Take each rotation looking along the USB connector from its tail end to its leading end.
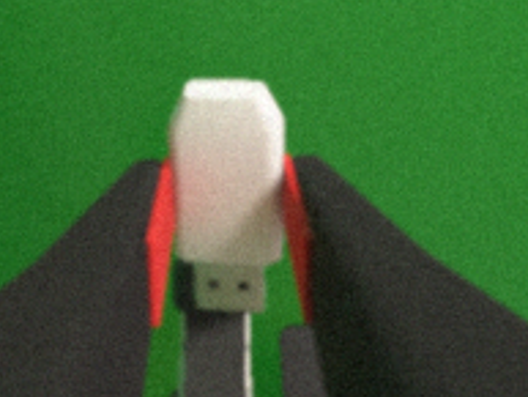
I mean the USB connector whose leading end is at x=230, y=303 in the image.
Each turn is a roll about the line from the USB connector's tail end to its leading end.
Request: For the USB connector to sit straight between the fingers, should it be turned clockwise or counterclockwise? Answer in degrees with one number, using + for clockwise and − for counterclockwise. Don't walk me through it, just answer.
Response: -7.3
